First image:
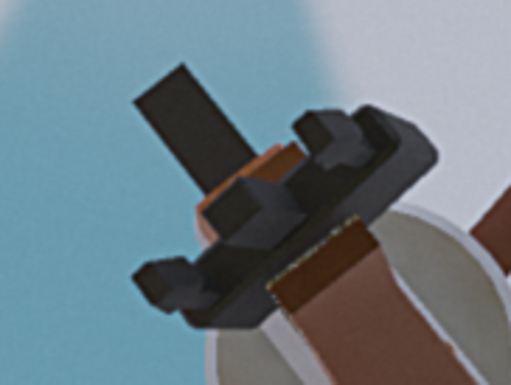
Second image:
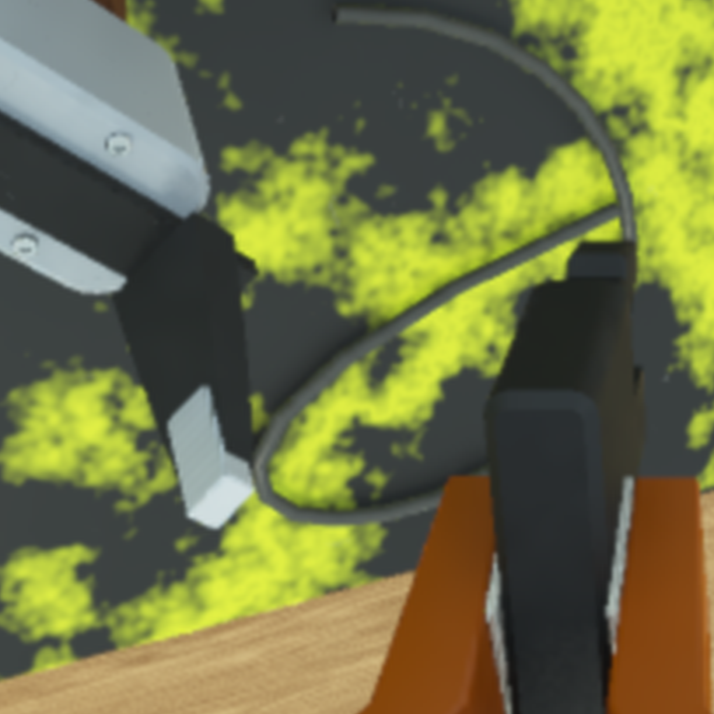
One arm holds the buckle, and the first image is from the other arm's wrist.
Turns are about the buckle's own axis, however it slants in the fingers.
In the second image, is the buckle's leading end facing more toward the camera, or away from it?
away

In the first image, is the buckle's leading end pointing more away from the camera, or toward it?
toward

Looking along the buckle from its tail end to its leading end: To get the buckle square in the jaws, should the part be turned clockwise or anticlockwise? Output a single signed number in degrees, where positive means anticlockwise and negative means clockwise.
0
